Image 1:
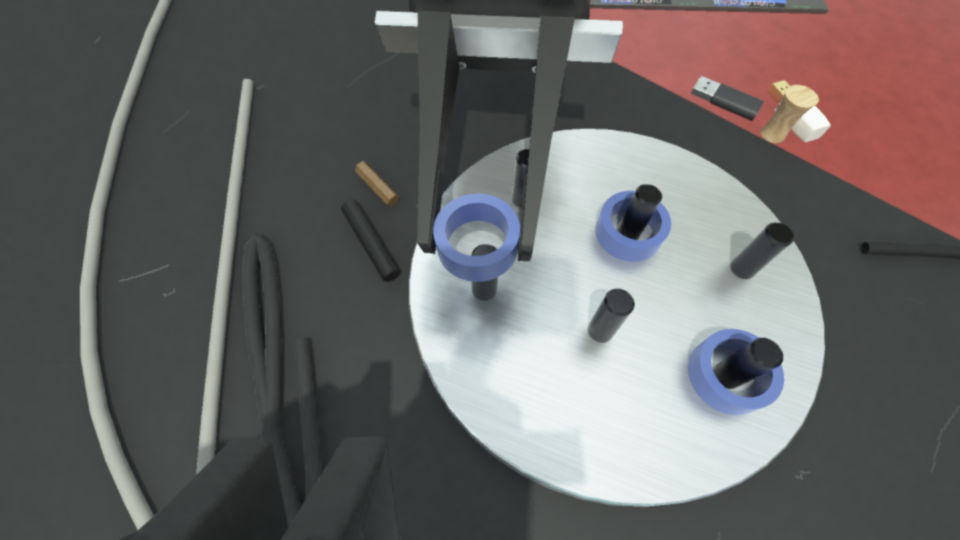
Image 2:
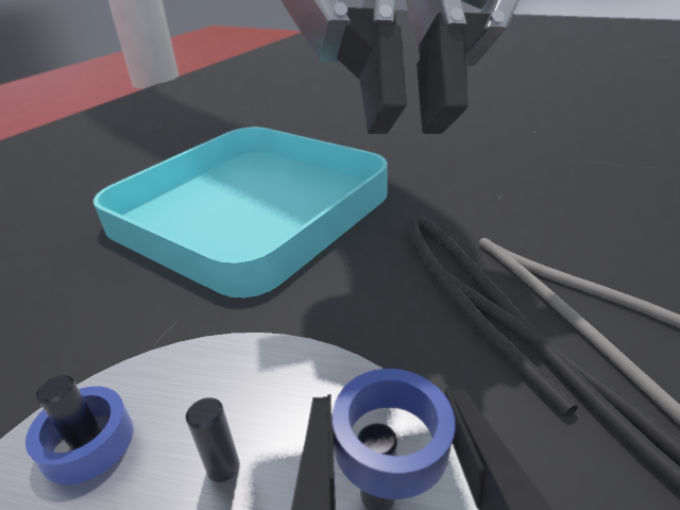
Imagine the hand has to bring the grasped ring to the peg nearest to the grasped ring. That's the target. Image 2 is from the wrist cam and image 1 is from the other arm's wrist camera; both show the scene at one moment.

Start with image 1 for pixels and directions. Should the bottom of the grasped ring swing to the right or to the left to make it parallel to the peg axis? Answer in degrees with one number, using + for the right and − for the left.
-2
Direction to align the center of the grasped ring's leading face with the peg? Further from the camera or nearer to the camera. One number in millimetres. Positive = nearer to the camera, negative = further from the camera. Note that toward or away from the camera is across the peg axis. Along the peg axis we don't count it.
3.1
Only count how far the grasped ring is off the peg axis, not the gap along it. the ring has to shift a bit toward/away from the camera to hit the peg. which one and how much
toward, 3.1 mm
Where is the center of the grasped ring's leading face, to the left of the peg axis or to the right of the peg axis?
Left
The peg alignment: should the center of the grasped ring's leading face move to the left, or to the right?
Right
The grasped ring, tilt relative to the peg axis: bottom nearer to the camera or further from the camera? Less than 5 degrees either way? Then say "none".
none
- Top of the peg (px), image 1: (485, 255)
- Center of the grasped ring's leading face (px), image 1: (477, 245)
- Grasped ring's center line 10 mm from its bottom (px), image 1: (476, 231)
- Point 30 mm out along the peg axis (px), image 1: (487, 208)
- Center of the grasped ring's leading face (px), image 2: (390, 443)
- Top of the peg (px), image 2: (377, 438)
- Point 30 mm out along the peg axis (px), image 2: (375, 363)
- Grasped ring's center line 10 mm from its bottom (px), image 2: (392, 419)
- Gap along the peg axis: 1.6 mm
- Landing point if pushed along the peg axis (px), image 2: (390, 446)
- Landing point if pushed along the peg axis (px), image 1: (477, 247)
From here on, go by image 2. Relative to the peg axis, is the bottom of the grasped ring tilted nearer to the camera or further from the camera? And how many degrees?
0 degrees
